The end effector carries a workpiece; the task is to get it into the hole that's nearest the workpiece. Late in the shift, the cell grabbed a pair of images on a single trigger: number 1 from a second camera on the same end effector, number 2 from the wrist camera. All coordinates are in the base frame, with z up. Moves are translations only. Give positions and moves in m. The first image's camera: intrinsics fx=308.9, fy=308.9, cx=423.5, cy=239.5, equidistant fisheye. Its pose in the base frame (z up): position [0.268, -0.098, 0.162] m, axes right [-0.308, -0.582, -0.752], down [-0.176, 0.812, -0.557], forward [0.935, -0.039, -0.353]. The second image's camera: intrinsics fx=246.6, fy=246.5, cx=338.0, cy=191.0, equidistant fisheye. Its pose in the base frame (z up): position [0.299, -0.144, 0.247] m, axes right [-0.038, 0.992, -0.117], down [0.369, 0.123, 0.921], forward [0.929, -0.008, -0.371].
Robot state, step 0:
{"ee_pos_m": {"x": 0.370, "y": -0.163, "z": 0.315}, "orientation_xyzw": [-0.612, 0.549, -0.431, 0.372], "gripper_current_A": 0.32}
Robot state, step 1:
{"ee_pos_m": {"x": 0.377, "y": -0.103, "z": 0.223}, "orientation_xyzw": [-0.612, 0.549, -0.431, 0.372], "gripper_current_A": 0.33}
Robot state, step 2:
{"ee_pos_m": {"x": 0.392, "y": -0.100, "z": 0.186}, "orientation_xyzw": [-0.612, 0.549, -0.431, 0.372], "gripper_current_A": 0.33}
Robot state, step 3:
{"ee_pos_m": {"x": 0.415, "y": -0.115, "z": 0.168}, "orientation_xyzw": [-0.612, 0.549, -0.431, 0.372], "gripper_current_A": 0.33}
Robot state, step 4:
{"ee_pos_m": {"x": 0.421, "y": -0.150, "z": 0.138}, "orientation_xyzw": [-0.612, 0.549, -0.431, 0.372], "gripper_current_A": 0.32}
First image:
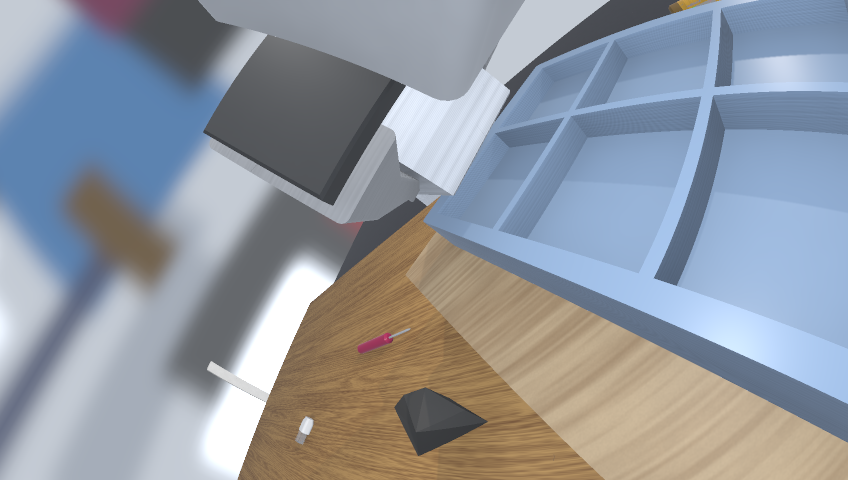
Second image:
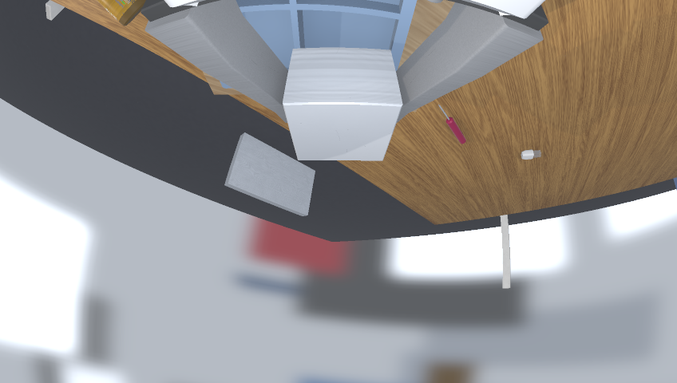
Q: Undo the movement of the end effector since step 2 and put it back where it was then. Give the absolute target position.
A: {"x": 0.392, "y": -0.100, "z": 0.186}
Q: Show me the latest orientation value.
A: [-0.612, 0.549, -0.431, 0.372]
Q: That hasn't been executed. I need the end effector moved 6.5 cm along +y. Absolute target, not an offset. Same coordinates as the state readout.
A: {"x": 0.421, "y": -0.085, "z": 0.138}
